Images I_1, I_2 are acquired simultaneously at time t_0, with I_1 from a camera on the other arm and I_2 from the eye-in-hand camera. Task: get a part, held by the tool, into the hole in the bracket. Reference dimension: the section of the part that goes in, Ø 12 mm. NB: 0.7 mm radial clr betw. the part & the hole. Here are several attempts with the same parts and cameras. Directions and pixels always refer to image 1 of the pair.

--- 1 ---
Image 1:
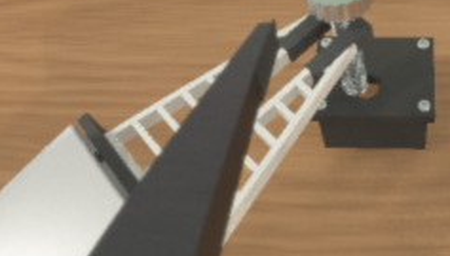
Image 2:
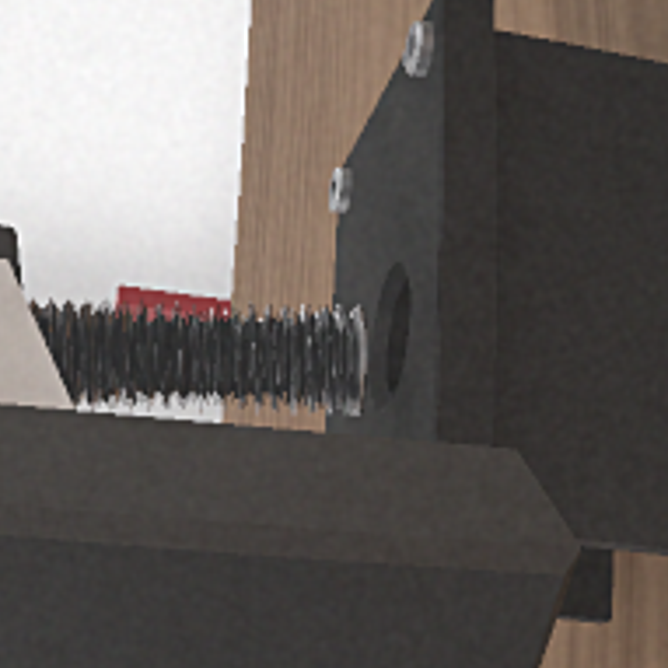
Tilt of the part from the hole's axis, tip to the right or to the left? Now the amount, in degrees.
2 degrees right

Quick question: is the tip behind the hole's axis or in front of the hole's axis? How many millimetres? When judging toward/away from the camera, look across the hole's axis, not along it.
4 mm in front

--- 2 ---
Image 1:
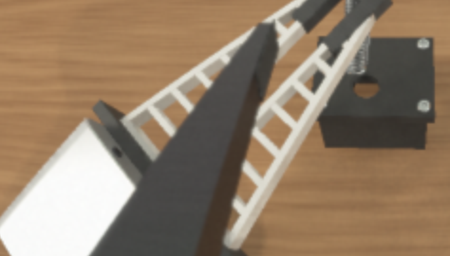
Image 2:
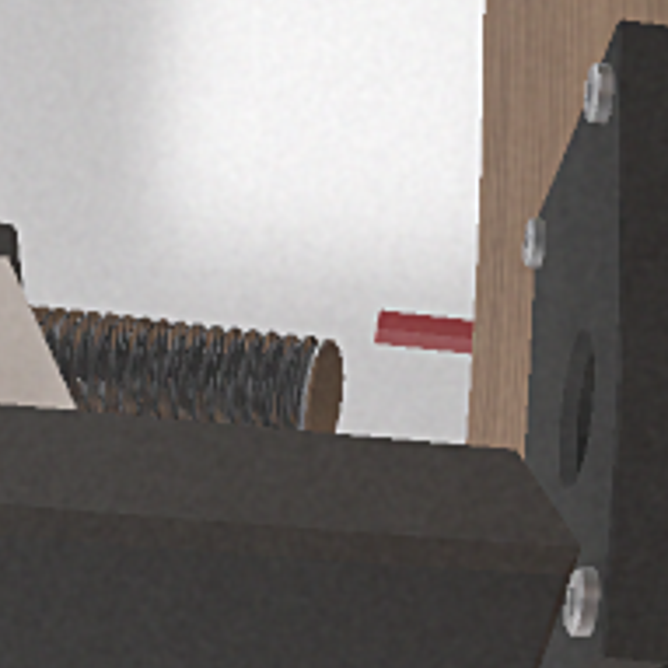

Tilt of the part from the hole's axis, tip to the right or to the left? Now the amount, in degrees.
8 degrees left

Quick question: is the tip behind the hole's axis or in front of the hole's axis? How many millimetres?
7 mm in front

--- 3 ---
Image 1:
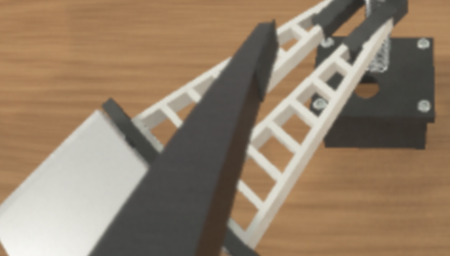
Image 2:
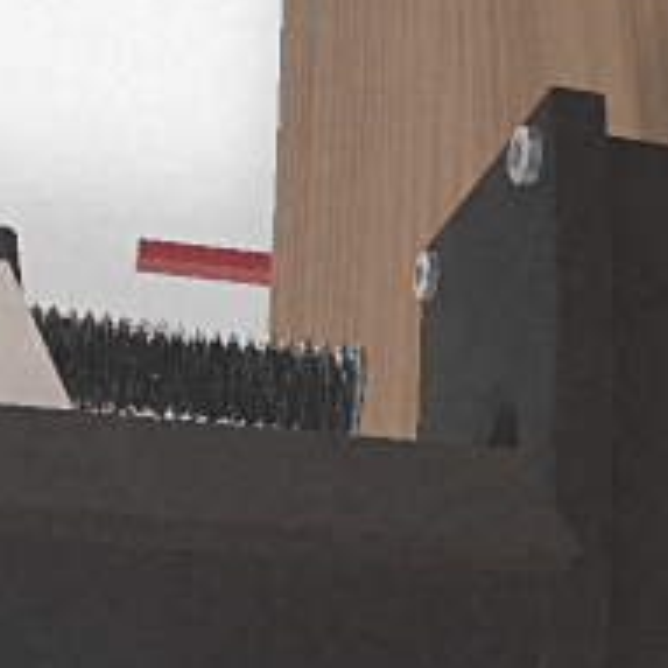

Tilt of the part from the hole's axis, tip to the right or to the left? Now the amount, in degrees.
4 degrees left

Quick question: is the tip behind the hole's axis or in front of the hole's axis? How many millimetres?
2 mm behind
